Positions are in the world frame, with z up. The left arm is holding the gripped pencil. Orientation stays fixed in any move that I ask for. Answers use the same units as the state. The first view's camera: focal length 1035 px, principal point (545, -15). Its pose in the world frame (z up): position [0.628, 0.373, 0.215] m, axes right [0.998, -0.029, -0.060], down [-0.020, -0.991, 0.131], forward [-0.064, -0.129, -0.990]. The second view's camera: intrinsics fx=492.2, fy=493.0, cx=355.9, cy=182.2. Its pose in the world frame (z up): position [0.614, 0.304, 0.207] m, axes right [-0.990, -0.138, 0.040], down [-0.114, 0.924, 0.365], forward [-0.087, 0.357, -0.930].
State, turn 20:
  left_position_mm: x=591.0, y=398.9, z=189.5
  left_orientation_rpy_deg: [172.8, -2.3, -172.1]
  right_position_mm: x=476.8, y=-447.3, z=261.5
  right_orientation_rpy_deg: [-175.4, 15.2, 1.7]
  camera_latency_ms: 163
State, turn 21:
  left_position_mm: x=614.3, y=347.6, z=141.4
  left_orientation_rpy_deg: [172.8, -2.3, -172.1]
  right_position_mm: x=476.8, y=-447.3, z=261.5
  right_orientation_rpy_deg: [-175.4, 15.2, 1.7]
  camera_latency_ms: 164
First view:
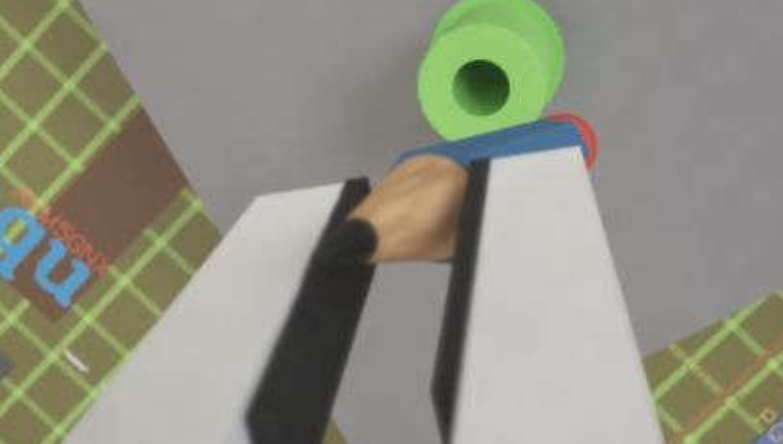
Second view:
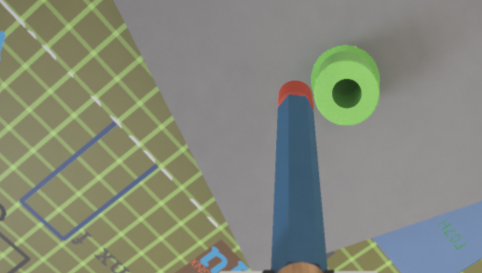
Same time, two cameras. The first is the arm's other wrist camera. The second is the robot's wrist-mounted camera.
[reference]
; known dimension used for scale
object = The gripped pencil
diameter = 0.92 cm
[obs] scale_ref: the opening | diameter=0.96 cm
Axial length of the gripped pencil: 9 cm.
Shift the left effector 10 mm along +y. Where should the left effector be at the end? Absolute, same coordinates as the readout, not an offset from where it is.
x=614.3, y=357.6, z=141.4
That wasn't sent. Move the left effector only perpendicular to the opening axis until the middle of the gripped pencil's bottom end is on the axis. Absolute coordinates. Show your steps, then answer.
Now at x=614.3, y=347.6, z=141.4
Move by x=-14.9, y=2.7, z=0.0
x: 614.3 - 14.9 = 599.4
y: 347.6 + 2.7 = 350.3
z: 141.4 + 0.0 = 141.4
=> x=599.4, y=350.3, z=141.4
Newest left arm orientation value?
[172.8, -2.3, -172.1]
